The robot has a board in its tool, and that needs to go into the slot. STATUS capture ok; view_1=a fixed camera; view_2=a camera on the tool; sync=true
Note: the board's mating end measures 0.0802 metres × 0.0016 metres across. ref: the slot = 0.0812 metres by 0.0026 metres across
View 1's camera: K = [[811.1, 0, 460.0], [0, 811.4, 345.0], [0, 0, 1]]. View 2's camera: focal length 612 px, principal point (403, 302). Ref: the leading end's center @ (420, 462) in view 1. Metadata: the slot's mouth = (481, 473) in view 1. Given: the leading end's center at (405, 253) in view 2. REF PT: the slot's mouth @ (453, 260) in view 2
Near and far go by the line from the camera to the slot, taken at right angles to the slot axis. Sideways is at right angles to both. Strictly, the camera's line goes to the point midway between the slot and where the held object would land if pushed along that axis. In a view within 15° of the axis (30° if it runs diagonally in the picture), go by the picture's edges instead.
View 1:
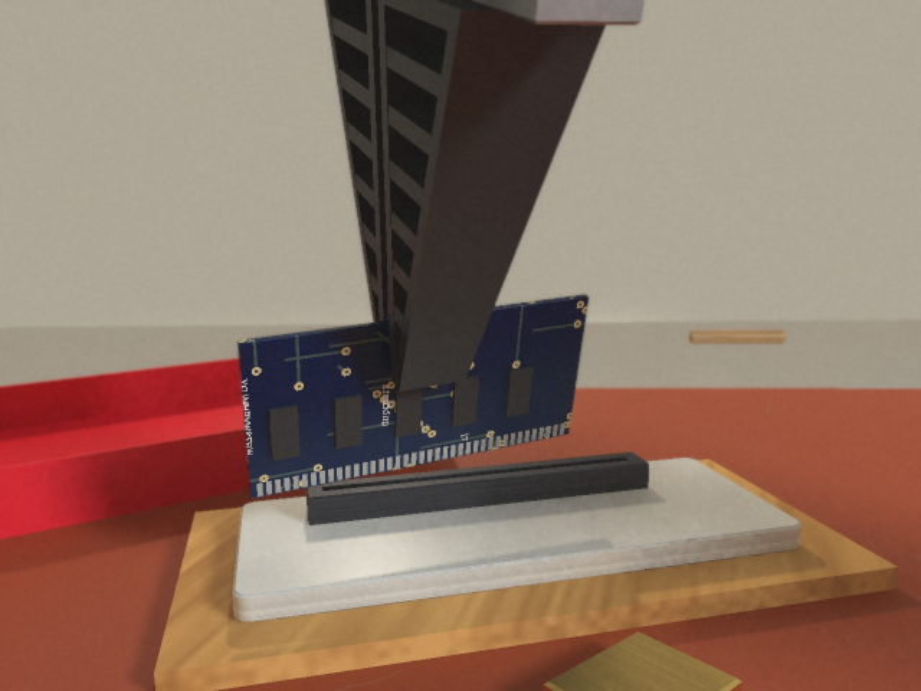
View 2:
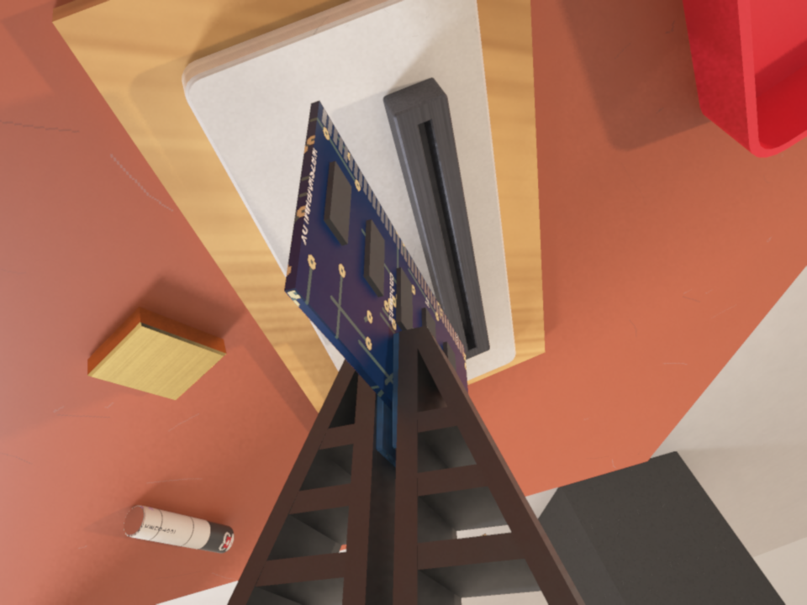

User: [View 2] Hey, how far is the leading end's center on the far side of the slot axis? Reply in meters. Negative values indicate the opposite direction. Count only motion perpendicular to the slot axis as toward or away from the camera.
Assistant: -0.0195
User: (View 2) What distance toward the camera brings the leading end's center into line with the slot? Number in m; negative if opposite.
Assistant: -0.0195
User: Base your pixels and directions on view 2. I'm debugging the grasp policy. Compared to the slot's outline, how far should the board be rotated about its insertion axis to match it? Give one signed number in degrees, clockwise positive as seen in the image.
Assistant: 10°
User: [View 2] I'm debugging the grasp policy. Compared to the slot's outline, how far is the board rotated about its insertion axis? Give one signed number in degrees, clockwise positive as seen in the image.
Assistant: -10°
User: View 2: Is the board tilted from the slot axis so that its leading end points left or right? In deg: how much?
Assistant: 19° right
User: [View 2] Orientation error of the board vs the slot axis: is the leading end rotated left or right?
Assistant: Right
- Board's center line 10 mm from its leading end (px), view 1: (422, 428)
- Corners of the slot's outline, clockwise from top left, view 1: (326, 486), (621, 457), (625, 460), (327, 490)
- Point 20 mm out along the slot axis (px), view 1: (479, 398)
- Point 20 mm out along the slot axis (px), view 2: (488, 319)
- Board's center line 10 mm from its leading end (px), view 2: (405, 290)
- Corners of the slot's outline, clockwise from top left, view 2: (419, 129), (431, 124), (476, 346), (468, 349)
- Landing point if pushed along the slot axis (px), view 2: (393, 228)
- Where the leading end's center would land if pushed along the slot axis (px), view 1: (421, 495)
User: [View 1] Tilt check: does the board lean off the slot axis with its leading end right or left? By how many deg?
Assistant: 4° left
